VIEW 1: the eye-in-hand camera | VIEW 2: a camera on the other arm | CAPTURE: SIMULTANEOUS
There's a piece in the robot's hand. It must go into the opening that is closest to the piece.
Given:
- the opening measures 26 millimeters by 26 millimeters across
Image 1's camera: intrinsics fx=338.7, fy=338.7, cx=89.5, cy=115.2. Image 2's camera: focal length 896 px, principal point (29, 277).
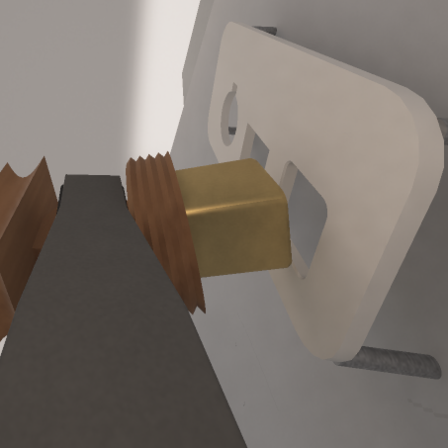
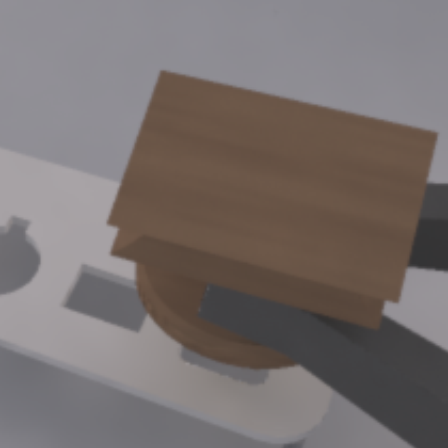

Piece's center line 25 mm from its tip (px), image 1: (189, 220)
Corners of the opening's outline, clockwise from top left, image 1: (287, 158), (329, 207), (302, 283), (269, 222)
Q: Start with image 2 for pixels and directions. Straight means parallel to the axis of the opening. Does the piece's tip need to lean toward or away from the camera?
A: It needs to lean toward the camera.
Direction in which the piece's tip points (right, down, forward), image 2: [0.12, 0.36, 0.92]
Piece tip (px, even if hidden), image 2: (232, 321)
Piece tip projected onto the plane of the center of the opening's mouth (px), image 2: (230, 333)
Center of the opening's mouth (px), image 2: (232, 338)
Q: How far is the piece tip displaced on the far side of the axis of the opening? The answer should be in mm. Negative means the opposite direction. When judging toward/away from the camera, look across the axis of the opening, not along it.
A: +1.5
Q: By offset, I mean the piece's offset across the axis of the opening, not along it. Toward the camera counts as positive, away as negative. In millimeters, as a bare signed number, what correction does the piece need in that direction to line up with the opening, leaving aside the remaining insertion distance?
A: 1.5
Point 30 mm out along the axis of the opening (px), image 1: (193, 206)
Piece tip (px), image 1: (271, 208)
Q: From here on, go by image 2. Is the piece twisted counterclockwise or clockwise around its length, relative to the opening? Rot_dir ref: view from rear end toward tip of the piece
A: Counterclockwise
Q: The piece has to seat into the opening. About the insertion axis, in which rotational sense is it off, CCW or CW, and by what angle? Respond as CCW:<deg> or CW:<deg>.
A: CCW:4
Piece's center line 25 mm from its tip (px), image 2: (240, 292)
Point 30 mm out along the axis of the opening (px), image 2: (245, 279)
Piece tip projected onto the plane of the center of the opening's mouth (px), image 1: (294, 210)
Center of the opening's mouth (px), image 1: (294, 216)
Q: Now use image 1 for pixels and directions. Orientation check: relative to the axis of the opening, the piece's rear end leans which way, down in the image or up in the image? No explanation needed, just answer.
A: Down
